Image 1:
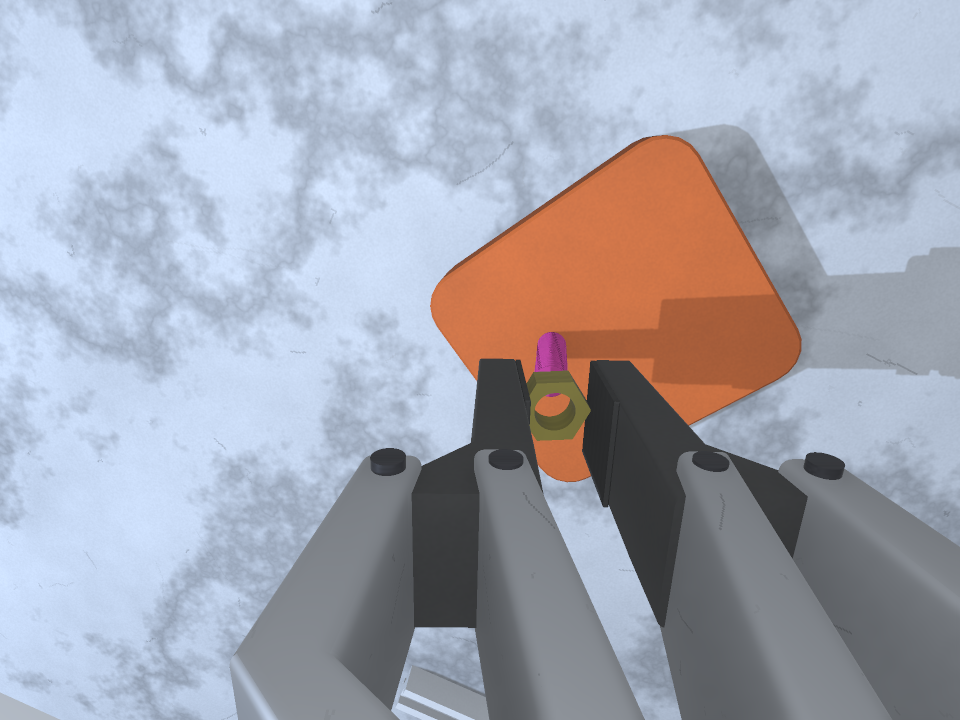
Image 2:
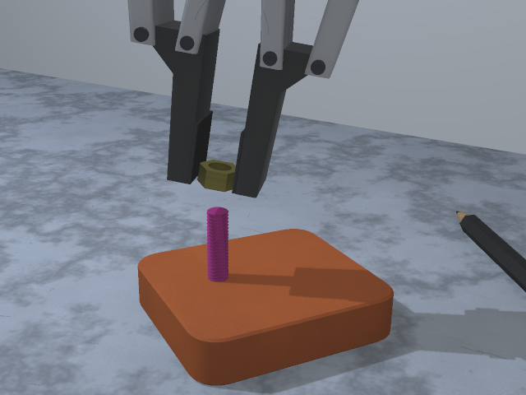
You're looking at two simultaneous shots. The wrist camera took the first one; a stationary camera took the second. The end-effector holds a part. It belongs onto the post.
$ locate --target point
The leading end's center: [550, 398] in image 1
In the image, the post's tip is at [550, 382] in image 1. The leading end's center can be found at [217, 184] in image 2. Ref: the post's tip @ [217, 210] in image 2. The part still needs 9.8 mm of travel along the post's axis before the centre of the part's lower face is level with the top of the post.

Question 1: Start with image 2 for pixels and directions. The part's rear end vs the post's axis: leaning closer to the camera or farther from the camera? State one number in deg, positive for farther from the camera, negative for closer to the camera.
-1.5
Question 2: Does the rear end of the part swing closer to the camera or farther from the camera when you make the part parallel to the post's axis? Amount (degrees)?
1.5° farther
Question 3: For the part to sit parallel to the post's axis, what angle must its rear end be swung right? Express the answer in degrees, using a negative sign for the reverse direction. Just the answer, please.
-8.0
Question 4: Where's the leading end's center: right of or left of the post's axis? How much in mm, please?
0.0 mm
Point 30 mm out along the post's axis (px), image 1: [549, 443]
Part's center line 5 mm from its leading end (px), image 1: [553, 408]
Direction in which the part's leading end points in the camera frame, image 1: [-0.02, -0.34, 0.94]
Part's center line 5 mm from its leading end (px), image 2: [219, 171]
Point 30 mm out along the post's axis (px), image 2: [217, 129]
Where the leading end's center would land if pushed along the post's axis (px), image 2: [217, 210]
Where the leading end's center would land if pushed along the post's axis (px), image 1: [550, 381]
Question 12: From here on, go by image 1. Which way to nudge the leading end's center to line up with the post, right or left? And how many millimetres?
0.0 mm
